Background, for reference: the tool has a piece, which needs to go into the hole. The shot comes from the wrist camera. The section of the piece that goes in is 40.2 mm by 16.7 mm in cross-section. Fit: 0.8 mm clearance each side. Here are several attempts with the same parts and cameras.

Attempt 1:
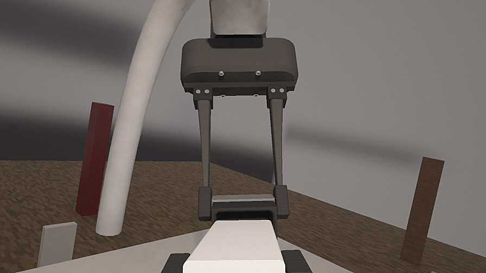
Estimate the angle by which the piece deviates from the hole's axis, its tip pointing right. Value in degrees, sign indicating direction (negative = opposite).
3
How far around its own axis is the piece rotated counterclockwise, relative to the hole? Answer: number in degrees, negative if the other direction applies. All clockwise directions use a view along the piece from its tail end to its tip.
0
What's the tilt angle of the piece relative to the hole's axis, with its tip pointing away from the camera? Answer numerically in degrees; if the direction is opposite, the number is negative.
7

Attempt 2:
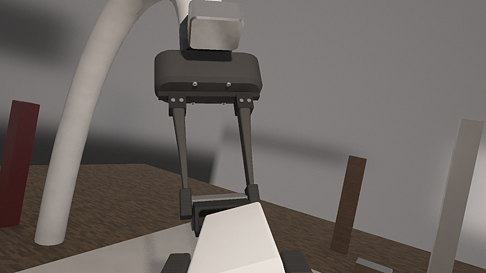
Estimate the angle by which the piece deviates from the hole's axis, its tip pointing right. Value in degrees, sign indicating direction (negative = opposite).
11
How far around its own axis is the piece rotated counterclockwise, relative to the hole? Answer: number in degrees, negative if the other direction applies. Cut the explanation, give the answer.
14
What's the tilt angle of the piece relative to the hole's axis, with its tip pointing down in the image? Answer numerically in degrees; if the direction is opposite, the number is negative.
0

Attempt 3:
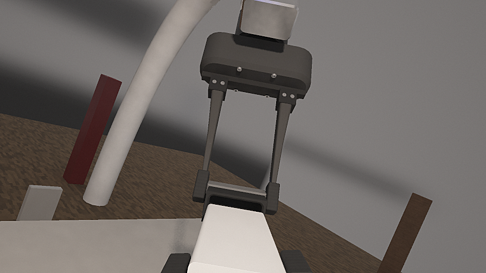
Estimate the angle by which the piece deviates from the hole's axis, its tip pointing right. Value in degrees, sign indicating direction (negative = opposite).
0
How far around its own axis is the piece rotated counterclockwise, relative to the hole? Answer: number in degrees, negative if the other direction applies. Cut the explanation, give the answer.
0
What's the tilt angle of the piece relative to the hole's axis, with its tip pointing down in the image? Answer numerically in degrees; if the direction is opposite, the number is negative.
0

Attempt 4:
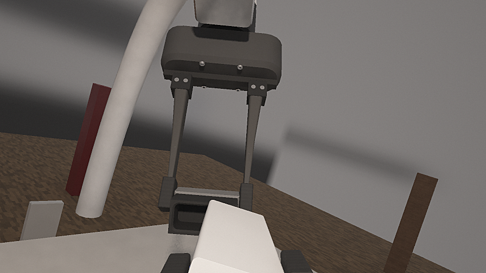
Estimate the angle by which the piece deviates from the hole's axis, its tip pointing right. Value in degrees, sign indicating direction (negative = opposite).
-1
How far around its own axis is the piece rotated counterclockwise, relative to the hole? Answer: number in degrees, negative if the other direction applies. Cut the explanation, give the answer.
-13

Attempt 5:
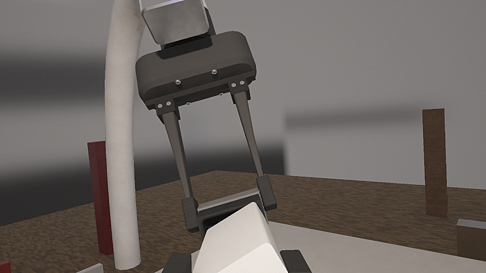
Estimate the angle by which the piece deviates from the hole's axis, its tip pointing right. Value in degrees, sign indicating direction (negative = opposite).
0
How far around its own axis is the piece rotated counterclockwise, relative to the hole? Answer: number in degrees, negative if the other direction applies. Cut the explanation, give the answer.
15
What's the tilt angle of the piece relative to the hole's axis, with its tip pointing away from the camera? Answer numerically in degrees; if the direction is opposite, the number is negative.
3

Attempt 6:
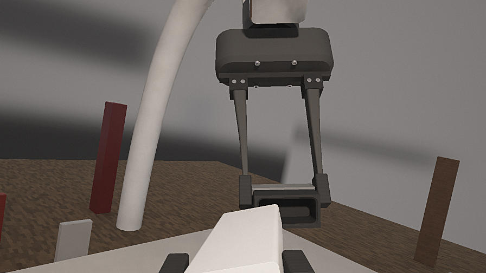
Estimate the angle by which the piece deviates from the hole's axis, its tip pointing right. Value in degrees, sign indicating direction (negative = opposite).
6
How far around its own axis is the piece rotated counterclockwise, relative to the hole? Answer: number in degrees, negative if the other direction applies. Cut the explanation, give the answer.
11
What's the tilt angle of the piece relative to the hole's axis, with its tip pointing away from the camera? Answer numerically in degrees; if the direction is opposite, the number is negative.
2

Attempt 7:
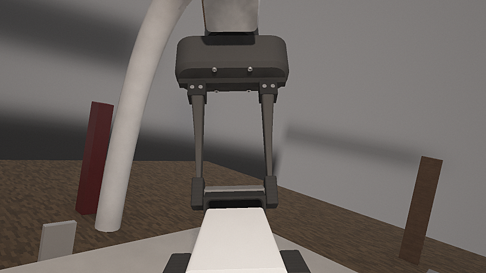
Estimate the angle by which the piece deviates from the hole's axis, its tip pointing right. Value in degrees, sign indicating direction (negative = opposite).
0
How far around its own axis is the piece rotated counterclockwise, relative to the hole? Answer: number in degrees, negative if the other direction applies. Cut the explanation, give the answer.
0
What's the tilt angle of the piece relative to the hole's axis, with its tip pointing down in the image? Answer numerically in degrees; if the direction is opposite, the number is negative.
0

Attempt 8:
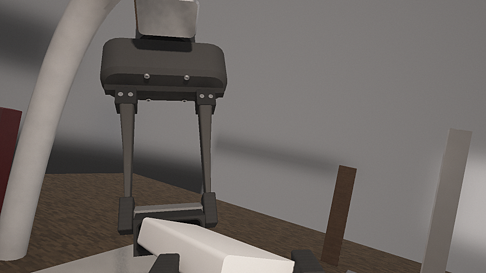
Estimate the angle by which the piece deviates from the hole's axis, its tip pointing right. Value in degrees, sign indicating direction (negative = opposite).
-21
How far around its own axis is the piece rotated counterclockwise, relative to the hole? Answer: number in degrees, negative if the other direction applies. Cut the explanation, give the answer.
-16
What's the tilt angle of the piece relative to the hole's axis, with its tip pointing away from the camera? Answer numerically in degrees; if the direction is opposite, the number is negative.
1
